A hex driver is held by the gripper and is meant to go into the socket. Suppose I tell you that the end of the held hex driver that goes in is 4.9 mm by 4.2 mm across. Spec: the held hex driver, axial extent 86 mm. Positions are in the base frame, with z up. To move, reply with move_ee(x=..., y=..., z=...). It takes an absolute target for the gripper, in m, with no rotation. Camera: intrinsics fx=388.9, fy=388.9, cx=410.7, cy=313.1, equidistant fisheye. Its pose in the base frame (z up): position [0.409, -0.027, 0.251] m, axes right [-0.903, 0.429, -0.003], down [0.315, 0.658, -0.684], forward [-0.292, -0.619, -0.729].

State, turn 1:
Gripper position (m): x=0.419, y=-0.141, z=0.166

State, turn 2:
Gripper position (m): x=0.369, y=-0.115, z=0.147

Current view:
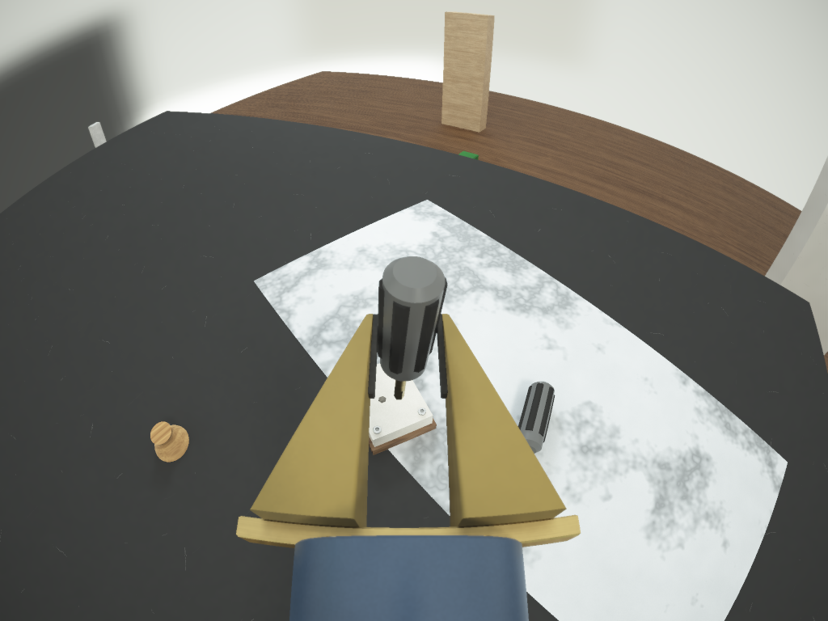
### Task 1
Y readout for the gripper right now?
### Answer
-0.115
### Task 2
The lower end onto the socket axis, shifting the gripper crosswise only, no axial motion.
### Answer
move_ee(x=0.364, y=-0.158, z=0.147)
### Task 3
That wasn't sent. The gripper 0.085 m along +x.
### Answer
move_ee(x=0.454, y=-0.115, z=0.147)
